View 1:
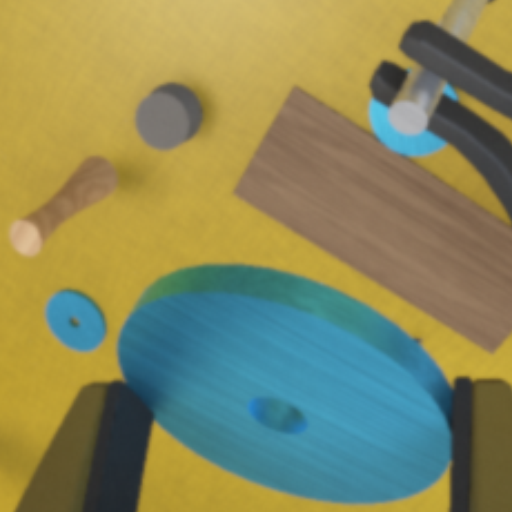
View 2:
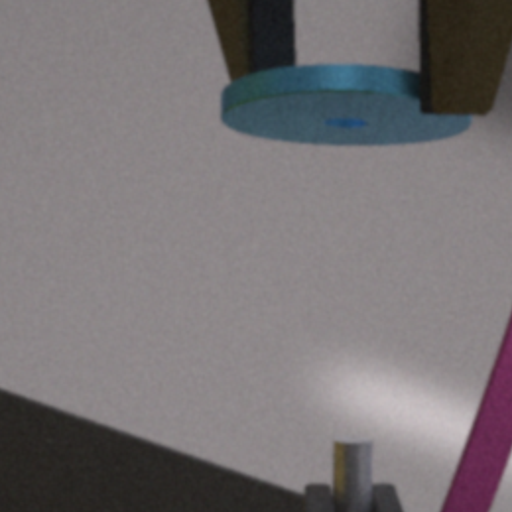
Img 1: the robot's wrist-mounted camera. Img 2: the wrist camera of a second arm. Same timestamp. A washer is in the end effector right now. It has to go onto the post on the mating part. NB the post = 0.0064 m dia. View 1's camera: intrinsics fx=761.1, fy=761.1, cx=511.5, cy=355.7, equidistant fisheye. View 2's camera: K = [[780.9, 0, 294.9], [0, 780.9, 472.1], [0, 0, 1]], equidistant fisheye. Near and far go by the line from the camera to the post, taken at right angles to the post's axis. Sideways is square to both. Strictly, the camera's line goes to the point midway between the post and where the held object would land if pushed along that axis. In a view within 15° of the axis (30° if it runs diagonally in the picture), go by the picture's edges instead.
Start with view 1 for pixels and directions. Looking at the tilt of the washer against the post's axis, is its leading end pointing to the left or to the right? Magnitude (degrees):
1.3 degrees left
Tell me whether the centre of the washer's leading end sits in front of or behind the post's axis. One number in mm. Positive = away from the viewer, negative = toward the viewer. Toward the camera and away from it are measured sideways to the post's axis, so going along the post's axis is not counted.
+1.5
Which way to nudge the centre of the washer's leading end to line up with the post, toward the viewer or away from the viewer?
toward
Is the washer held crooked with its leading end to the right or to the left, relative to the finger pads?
right
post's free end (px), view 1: (407, 118)
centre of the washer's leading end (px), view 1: (289, 386)
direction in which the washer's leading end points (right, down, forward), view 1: [0.15, -0.77, 0.62]
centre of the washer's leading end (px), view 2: (345, 123)
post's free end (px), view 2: (353, 439)
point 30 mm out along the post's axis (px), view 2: (354, 251)
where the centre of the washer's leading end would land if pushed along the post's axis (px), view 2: (344, 440)
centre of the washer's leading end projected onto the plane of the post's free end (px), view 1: (408, 127)
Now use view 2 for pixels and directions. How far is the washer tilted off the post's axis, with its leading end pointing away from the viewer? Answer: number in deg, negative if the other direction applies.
+1.1
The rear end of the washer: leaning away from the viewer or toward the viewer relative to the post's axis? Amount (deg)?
1.1 degrees toward
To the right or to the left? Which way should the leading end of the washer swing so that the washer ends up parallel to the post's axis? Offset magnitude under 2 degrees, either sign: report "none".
none
